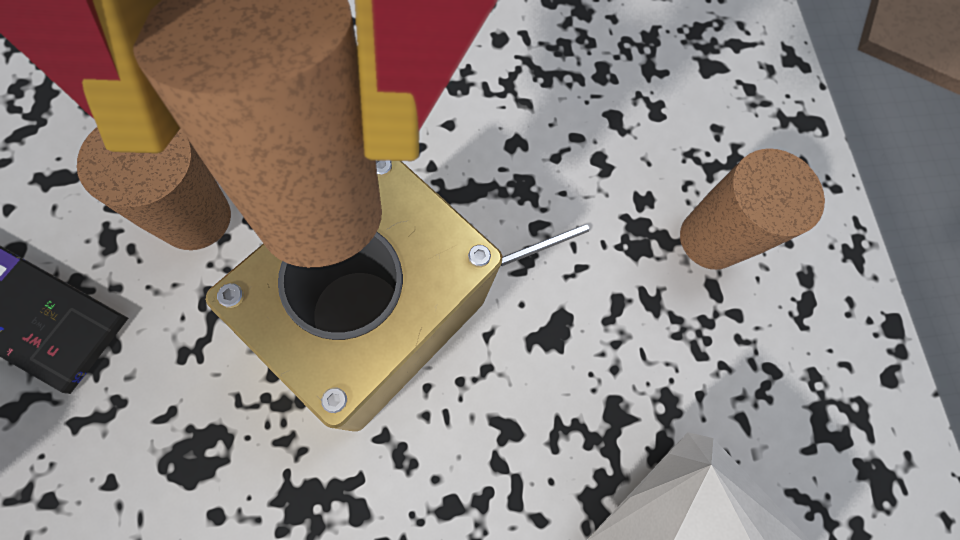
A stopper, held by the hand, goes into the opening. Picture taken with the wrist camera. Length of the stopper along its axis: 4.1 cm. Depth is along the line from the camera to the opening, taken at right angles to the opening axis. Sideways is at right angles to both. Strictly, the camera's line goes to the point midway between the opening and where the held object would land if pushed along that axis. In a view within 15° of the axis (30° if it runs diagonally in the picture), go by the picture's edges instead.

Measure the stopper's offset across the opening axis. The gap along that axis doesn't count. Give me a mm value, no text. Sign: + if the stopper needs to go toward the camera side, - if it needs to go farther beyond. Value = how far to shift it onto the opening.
2.6

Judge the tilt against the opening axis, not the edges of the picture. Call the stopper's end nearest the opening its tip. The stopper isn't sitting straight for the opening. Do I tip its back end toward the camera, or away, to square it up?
Toward

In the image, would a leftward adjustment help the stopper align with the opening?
Yes

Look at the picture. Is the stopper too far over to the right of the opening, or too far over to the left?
right
